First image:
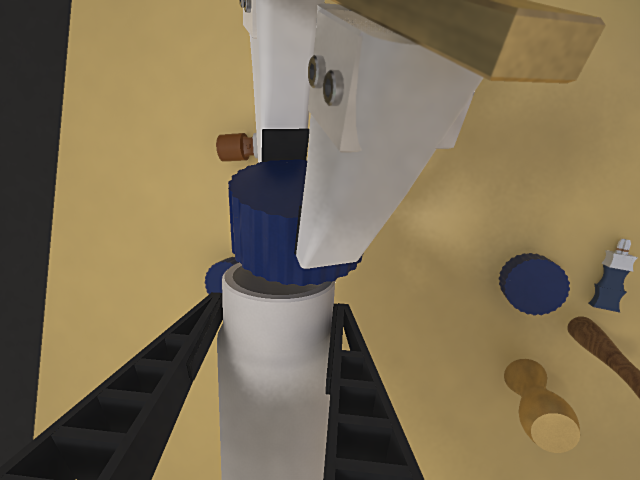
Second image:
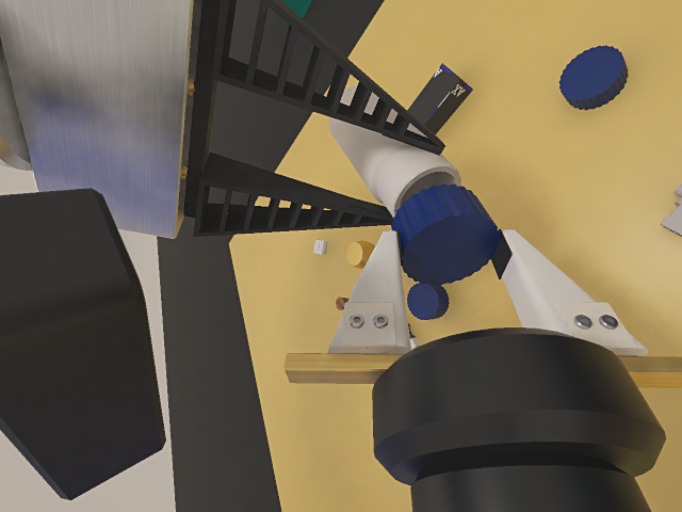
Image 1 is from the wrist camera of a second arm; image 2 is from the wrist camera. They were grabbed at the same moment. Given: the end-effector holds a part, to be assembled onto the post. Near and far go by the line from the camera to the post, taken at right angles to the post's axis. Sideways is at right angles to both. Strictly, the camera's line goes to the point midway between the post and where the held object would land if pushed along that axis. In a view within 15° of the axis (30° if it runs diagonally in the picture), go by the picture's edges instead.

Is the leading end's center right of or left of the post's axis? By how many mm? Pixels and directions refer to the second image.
left, 4.4 mm

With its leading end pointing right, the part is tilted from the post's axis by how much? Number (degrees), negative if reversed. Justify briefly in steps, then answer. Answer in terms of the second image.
Leading end at (435, 222)
20 mm back along its center line: (448, 250)
If it were straight, that would be at (457, 250)
The difference has a component of 7.1 px left
At about 2.26 px/mm, that's 7.1 / 2.26 = 3.1 mm
Its rear end leans asin(3.1 / 20) = 9° that way, so its leading end points right
=> +9

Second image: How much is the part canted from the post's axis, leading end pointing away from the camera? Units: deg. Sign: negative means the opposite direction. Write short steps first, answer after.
Leading end at (435, 222)
20 mm back along its center line: (448, 250)
If it were straight, that would be at (457, 250)
The difference has a component of 4.2 px towards the camera
At about 1.1 px/mm, that's 4.2 / 1.1 = 3.8 mm
Its rear end leans asin(3.8 / 20) = 11° that way, so its leading end points away from the camera
=> +11

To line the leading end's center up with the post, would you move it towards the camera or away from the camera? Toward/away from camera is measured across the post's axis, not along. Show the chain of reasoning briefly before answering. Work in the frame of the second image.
The second image: leading end at (435, 222), post at (427, 199)
The first image: leading end at (298, 244), post at (279, 274)
Let g be the gap along the axis, d the offset away from the second image's camera, and s the offset to the right in the second image
s ≈ -4.4 mm
In the second image it looks 11.3 mm out along the axis: 0.78 g + 0.63 d + 0.01 s = 11.3
In the first image it looks 6.1 mm across the axis (right is positive): 0.63 d - 0.78 s = 6.1
Solving: g = 11.1 mm, d = 4.2 mm
=> towards
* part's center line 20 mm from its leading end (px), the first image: (301, 190)
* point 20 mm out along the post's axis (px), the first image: (281, 219)
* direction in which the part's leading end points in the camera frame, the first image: [-0.08, 0.85, 0.53]
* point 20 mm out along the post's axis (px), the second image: (449, 224)
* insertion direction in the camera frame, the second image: [-0.34, -0.70, 0.63]
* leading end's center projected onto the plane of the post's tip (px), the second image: (424, 208)
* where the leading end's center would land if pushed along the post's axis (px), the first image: (297, 274)

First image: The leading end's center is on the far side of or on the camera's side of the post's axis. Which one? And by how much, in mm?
far side, 0.7 mm
